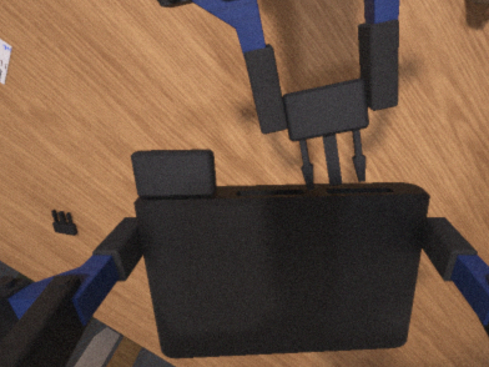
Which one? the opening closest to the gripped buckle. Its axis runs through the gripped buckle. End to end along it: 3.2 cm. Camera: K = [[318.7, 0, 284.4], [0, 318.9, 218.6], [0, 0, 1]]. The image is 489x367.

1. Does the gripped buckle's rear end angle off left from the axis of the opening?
yes
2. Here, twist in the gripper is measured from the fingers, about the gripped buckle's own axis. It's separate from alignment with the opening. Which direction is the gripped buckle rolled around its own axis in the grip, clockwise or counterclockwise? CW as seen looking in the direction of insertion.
clockwise
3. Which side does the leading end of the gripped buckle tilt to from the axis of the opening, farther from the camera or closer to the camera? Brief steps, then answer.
If it were straight, the gripped buckle would be seen about 76° from end-on
It's seen about 73° from end-on
Its rear end leans 76 - 73 = 3° closer to the camera, so its leading end points farther from the camera
Answer: farther
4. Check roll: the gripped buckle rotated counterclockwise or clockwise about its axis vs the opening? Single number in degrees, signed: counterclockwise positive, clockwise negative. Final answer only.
-9
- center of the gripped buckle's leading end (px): (335, 183)
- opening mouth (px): (359, 190)
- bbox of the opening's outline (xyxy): [325, 187, 393, 193]
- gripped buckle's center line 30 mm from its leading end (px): (323, 94)
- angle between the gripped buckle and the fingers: 11°
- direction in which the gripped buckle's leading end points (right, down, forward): [0.19, 0.91, 0.37]
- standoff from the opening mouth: 2.8 mm
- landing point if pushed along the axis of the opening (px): (335, 191)
